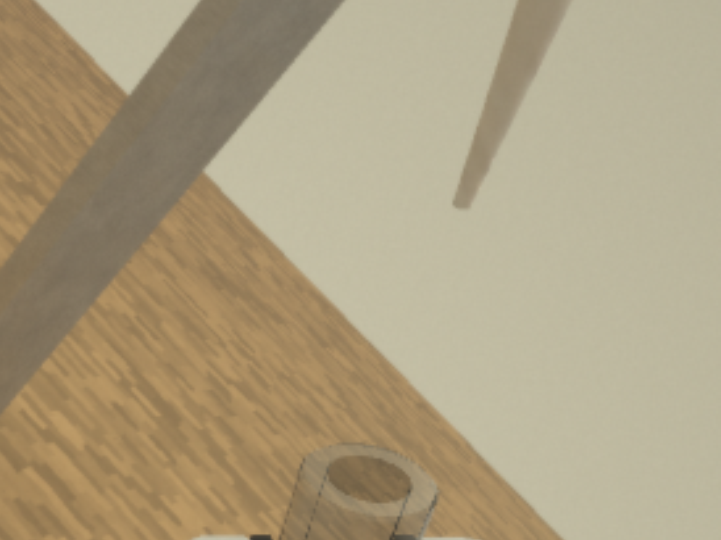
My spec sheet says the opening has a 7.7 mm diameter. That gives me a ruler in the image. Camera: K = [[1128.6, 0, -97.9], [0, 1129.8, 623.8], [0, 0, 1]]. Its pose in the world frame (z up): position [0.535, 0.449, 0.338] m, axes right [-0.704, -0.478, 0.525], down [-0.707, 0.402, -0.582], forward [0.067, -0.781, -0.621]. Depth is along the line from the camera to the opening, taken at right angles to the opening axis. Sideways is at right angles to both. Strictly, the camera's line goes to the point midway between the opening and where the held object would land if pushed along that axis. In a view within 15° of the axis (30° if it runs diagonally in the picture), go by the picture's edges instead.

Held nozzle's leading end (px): (461,205)
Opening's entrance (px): (369,478)
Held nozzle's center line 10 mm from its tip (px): (514,74)
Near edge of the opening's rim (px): (361,500)
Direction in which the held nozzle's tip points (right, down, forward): [-0.01, 0.66, 0.75]
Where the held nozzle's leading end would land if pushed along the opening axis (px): (366,478)
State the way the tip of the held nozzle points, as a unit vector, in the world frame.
[-0.41, -0.32, -0.85]
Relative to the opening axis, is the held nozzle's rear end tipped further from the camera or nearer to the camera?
Nearer
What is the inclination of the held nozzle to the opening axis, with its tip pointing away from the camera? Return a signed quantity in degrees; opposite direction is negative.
6
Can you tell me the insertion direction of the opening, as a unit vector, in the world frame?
[-0.47, -0.23, -0.85]
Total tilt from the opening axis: 6 deg
